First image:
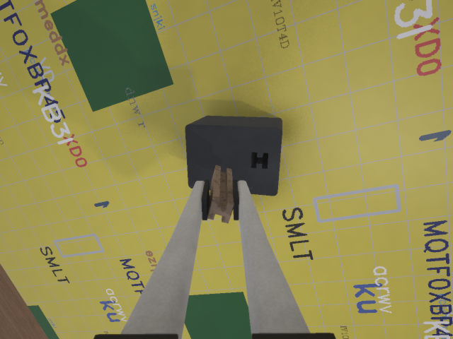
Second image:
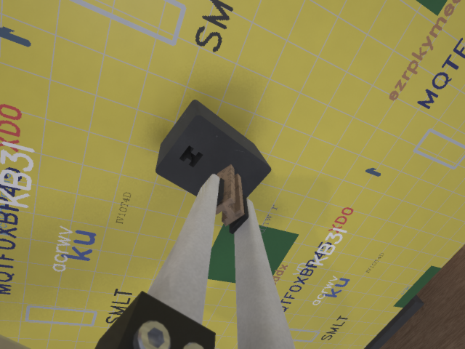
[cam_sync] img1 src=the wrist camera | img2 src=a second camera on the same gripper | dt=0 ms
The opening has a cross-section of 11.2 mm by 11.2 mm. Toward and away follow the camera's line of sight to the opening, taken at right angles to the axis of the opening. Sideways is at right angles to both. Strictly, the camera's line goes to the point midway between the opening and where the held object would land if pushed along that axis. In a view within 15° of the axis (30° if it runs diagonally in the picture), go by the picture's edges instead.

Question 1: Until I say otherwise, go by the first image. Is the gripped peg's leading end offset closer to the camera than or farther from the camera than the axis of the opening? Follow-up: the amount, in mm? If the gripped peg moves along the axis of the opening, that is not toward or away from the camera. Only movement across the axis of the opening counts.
Farther, 16.0 mm

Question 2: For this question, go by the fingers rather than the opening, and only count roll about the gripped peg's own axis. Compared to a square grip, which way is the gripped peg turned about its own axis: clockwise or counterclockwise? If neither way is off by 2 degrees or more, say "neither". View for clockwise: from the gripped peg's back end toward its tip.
Clockwise

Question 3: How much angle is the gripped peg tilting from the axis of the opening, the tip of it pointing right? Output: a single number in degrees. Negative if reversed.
-11

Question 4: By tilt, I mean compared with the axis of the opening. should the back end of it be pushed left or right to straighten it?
left

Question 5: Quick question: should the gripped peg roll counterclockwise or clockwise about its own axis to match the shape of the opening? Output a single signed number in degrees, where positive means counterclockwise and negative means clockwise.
16

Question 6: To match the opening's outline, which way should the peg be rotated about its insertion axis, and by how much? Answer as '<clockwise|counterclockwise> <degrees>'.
counterclockwise 16
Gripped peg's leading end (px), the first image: x=221, y=174
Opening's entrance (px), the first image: x=259, y=160
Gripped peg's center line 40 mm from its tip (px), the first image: x=220, y=202
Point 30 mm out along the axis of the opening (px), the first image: x=254, y=176
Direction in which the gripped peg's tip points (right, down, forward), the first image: [-0.01, -0.34, 0.94]
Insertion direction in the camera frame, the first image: [0.21, -0.33, 0.92]
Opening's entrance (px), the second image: x=191, y=156
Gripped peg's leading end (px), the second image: x=229, y=175
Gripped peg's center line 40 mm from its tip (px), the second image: x=228, y=203
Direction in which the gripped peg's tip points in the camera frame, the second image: [-0.01, -0.34, 0.94]
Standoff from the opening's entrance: 12.0 mm
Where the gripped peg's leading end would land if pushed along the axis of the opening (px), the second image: x=226, y=167
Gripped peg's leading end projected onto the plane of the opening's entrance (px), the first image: x=225, y=168
